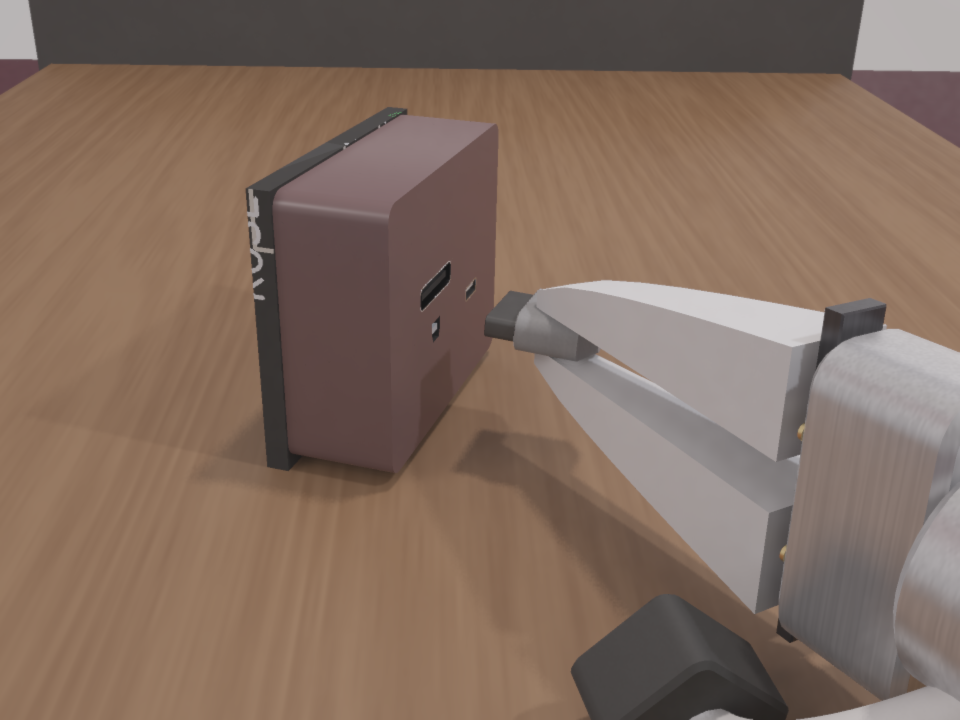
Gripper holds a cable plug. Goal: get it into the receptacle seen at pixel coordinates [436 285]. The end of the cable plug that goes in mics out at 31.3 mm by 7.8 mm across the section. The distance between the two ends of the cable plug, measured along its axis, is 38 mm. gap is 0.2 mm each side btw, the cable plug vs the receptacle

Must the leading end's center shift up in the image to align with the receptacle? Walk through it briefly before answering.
Leading end at (497,312), receptacle at (436,285)
Gap along the axis ≈ 24.0 mm
Pushed straight in, it lands at (433,303)
Its miss has a component of 17.9 px down in the image
Scale that way ≈ 2.81 px/mm
Offset = 17.9 / 2.81 = 6.4 mm
So: Yes

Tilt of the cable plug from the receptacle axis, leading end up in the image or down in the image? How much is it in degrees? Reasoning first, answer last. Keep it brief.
Leading end at (497,312)
20 mm back along its center line: (552,322)
If it were straight, that would be at (552,320)
The difference has a component of 2.3 px down in the image
At about 2.9 px/mm, that's 2.3 / 2.9 = 0.8 mm
Its back end leans asin(0.8 / 20) = 2° that way, so its leading end points up in the image
So: 2 deg up

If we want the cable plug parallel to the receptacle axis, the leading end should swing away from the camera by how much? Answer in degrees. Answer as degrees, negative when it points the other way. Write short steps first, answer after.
Leading end at (497,312)
20 mm back along its center line: (552,322)
If it were straight, that would be at (552,320)
The difference has a component of 0.2 px farther from the camera
At about 0.59 px/mm, that's 0.2 / 0.59 = 0.3 mm
Its back end leans asin(0.3 / 20) = 1° that way, so its leading end points closer to the camera
So: +1

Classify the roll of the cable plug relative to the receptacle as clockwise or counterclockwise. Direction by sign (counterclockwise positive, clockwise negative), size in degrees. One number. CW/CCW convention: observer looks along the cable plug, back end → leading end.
-4

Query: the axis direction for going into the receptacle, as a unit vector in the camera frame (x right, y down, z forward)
[-0.95, -0.15, 0.26]

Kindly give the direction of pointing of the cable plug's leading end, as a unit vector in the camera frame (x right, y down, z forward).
[-0.95, -0.19, 0.25]
